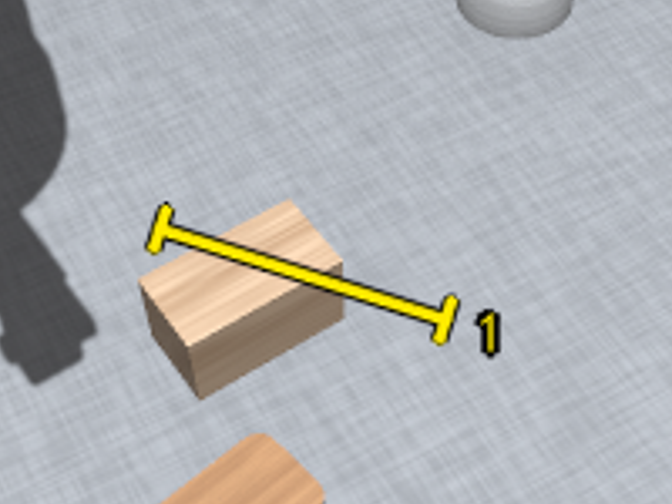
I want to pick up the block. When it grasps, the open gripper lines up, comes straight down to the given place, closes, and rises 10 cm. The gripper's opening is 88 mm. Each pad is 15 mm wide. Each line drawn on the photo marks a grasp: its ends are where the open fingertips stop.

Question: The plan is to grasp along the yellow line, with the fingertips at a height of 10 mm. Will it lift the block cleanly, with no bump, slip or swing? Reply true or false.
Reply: true
